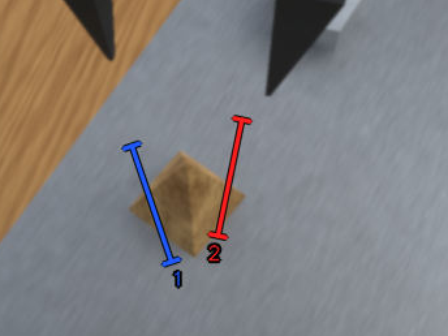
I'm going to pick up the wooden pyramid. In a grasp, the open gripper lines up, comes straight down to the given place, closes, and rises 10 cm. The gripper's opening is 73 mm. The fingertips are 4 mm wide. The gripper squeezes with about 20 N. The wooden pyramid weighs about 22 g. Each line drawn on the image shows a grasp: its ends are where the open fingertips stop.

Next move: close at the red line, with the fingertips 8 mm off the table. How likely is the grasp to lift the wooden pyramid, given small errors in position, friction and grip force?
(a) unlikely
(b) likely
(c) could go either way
a
